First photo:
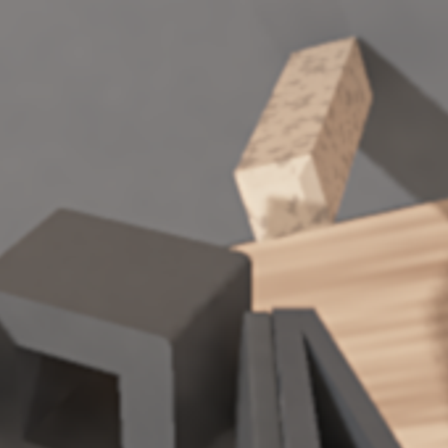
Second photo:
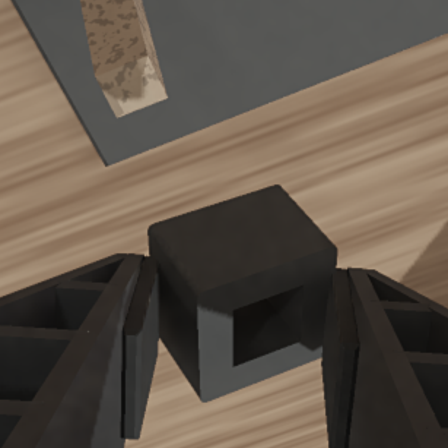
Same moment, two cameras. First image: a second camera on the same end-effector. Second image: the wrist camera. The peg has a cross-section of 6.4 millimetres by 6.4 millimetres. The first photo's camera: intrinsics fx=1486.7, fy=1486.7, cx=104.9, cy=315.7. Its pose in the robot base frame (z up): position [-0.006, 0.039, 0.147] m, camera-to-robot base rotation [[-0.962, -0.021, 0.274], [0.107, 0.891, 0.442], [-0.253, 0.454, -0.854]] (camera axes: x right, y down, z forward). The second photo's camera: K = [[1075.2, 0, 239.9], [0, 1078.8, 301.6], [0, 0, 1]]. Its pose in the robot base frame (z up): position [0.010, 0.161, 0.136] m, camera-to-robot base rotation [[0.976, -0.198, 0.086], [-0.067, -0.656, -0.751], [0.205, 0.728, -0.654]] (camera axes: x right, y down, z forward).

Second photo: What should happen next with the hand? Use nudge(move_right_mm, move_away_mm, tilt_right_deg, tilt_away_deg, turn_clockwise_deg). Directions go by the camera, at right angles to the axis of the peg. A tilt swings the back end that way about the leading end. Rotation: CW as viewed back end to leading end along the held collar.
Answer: nudge(-4.2, -2.7, -16, 2, -19)
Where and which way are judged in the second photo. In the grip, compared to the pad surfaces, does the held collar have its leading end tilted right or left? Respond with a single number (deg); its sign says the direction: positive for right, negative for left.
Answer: -30
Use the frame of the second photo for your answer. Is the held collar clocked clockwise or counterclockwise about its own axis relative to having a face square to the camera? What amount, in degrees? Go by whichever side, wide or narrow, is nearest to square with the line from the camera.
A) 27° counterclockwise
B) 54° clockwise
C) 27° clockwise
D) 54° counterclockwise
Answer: C
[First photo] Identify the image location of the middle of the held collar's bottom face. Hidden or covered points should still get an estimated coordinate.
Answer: [155, 321]
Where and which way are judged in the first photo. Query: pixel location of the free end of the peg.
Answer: [281, 205]
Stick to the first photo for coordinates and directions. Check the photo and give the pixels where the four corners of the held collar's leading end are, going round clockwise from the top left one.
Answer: [56, 203], [255, 251], [253, 438], [68, 382]
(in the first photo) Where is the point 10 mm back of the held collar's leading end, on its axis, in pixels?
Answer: [77, 401]
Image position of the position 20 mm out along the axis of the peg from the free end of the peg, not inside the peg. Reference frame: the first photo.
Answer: [237, 318]
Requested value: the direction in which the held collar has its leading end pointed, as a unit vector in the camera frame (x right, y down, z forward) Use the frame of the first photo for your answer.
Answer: [0.50, -0.48, 0.72]
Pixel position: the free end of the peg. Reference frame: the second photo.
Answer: [133, 94]
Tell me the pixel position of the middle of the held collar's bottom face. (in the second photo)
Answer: [215, 258]
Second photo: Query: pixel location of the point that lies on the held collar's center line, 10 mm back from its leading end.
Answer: [263, 320]
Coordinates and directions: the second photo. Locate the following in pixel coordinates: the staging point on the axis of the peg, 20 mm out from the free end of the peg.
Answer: [161, 213]
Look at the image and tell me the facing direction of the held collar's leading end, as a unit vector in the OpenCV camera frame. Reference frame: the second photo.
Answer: [-0.46, -0.60, 0.65]
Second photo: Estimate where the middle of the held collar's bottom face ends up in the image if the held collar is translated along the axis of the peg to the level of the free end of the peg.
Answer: [173, 104]
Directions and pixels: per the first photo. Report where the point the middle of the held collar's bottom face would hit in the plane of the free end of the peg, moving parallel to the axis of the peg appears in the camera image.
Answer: [225, 177]
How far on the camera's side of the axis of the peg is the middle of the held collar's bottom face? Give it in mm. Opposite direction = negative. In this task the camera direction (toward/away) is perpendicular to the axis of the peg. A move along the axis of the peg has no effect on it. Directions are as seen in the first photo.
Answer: 0.3
